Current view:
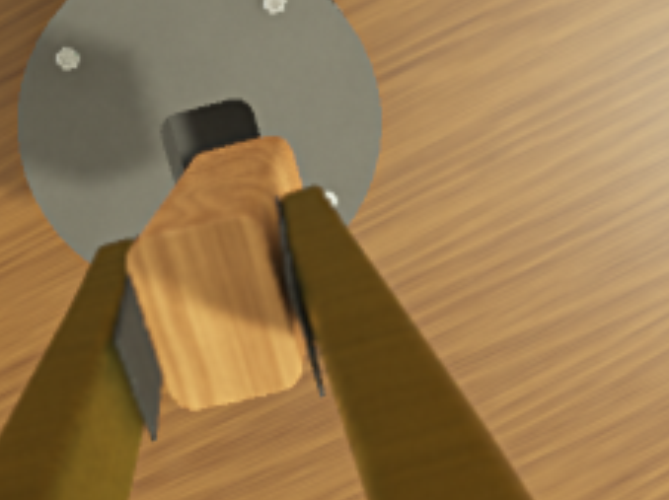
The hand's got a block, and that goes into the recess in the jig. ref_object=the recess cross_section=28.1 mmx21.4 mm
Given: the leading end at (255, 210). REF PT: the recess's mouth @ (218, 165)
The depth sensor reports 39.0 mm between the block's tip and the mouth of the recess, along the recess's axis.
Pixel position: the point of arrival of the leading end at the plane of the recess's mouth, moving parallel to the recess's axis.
(249, 156)

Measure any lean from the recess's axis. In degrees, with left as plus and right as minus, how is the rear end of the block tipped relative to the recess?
+7°

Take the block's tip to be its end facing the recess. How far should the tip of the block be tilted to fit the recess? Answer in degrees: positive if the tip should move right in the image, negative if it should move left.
-7°

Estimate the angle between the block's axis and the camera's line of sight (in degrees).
15°

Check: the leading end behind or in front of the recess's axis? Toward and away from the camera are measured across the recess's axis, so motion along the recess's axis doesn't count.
in front

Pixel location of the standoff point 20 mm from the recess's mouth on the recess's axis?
(218, 191)

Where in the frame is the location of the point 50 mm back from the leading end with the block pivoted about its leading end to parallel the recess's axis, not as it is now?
(264, 314)

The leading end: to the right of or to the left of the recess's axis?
right

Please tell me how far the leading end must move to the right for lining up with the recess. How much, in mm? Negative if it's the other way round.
-7.0

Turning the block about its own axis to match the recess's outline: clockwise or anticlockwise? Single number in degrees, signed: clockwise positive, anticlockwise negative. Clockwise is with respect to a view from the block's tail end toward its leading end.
+2

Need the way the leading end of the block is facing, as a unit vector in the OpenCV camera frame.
[0.13, -0.27, 0.95]

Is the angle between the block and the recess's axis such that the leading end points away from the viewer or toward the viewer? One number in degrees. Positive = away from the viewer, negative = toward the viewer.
+4

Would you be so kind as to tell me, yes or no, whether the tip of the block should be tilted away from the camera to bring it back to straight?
No
